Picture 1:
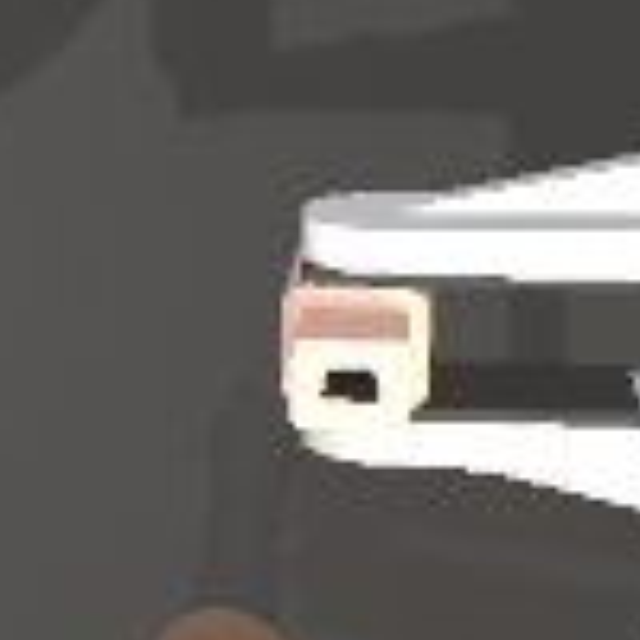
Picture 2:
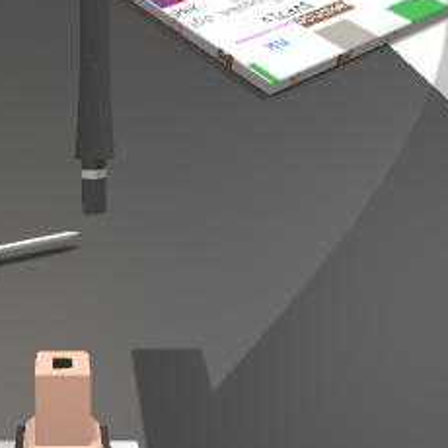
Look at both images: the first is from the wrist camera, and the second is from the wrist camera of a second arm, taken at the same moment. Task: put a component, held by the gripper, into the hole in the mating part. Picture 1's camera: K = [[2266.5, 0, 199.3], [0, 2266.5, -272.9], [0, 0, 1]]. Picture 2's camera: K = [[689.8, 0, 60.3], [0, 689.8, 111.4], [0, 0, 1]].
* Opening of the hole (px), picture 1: [351, 385]
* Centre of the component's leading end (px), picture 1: [258, 403]
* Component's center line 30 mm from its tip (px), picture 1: [237, 580]
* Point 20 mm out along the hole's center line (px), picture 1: [339, 478]
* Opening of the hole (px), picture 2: [62, 362]
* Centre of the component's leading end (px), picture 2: [95, 213]
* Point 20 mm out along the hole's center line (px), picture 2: [62, 206]
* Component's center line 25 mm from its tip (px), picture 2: [94, 30]
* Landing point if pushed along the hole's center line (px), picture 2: [95, 349]
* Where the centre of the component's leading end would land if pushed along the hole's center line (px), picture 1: [278, 324]
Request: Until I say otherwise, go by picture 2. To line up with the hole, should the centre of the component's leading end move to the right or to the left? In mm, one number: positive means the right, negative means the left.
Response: -4.3
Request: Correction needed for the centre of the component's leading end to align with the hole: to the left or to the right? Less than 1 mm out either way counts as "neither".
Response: Left
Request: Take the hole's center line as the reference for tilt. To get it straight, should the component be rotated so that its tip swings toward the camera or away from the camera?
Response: Toward the camera
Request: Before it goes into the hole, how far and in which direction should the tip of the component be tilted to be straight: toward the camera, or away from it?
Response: 2° toward the camera
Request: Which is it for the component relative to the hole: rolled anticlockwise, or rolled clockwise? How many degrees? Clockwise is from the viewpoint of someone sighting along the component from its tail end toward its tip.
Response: Can't tell exactly from this view: somewhere between 37° clockwise and 9° clockwise. I'd look again from closer, or from another side.
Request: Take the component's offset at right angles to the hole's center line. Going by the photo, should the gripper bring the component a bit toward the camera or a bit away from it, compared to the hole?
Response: A bit toward the camera, 5.7 mm.
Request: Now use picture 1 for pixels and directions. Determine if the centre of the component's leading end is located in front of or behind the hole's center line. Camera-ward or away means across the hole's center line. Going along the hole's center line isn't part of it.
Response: In front
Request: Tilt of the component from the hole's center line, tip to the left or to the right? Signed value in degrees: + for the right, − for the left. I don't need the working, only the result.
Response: -2
